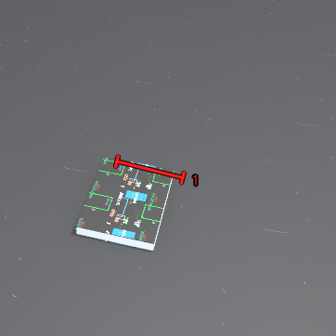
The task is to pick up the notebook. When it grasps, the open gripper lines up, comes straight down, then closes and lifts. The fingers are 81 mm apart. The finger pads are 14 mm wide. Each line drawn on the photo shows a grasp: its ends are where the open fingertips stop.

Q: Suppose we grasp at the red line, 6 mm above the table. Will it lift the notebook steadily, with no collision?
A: No
